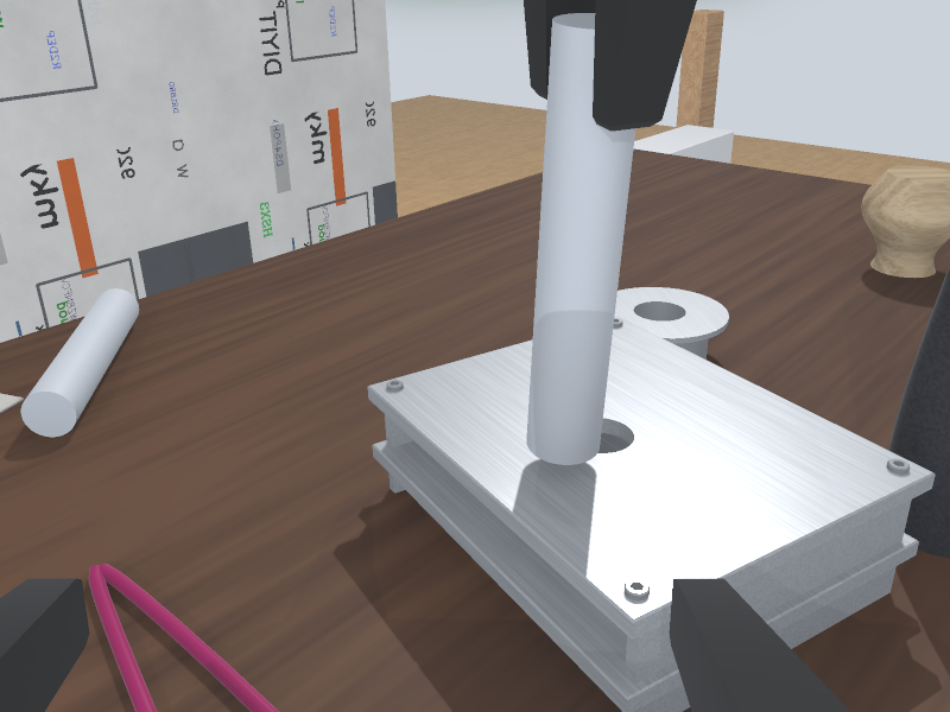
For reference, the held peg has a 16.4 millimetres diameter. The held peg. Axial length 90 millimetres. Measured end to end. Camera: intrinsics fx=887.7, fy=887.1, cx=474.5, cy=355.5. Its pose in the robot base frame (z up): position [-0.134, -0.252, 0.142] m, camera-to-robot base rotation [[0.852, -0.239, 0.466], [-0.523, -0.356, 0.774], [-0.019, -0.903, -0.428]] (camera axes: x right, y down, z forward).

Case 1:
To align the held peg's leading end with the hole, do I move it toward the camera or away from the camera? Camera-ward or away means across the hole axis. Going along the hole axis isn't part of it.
Away
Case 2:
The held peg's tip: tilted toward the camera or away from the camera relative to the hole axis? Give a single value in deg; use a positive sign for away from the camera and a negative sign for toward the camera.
4.7
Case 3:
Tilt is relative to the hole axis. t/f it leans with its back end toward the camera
true
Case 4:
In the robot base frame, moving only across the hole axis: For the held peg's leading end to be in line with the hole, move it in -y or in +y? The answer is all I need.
+y
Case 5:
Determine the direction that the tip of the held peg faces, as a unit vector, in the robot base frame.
[0.01, 0.10, -1.00]
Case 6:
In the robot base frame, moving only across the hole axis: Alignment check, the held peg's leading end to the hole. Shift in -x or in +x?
+x
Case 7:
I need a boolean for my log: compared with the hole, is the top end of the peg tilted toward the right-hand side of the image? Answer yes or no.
yes
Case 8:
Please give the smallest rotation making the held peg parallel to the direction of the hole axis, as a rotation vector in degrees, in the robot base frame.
[-5, 1, 0]
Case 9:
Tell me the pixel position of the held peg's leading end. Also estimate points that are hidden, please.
(563, 442)
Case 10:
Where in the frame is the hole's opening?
(598, 434)
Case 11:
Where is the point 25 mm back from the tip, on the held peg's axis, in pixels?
(571, 346)
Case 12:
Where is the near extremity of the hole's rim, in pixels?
(598, 453)
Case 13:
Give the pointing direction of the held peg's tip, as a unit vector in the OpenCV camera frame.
[-0.02, 0.86, 0.51]
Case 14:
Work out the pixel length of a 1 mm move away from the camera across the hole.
2.1
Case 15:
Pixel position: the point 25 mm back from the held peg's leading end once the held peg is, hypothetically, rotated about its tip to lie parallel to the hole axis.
(565, 341)
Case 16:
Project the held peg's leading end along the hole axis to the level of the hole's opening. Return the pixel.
(562, 462)
